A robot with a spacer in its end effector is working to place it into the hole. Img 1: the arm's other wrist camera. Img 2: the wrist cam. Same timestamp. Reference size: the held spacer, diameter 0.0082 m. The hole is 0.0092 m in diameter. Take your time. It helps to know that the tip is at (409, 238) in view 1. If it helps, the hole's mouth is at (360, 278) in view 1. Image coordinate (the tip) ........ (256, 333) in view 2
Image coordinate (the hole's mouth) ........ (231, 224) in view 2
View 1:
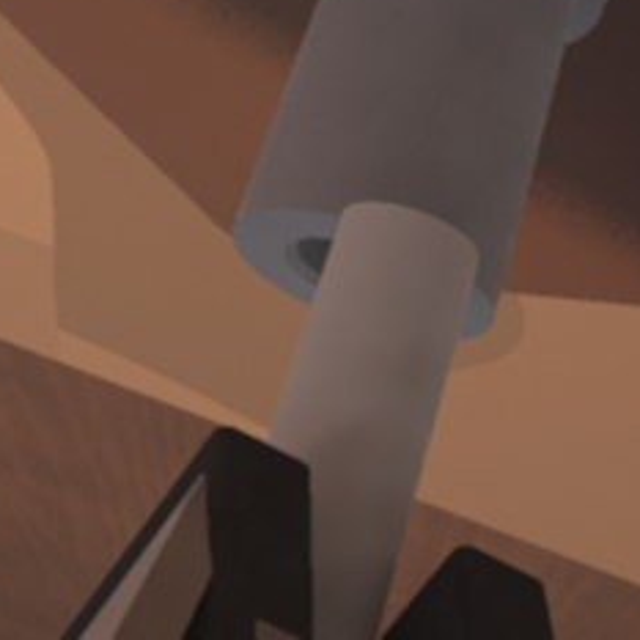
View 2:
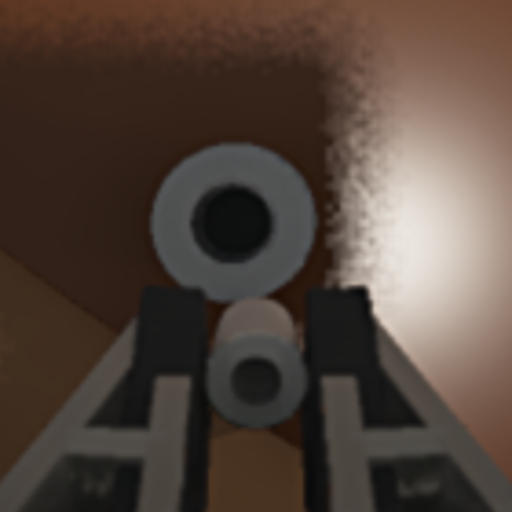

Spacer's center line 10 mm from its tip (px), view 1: (358, 407)
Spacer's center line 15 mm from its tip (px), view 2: (256, 353)
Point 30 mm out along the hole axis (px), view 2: (222, 229)
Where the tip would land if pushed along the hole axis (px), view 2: (256, 331)
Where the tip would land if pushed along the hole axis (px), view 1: (416, 217)

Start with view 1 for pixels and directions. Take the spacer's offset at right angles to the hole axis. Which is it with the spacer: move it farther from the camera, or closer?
Move it farther from the camera, 12.4 mm.

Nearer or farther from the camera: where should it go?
farther

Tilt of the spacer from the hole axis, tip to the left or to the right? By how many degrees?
0 degrees
